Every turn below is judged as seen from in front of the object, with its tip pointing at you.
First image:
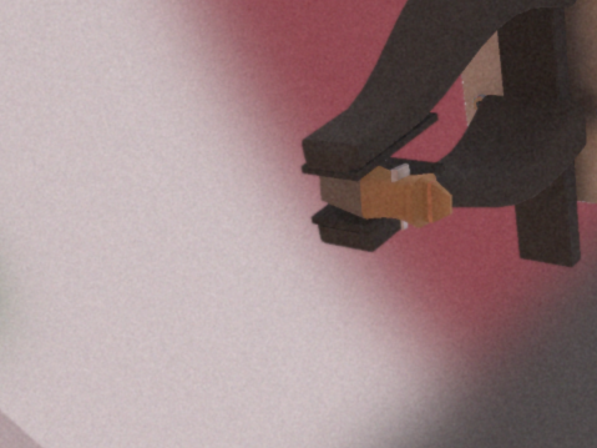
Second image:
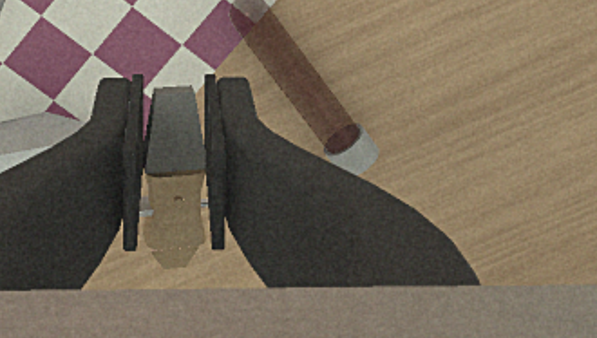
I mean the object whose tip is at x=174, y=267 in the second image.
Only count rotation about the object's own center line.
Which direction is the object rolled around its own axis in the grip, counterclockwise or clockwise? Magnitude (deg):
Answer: 10 degrees clockwise
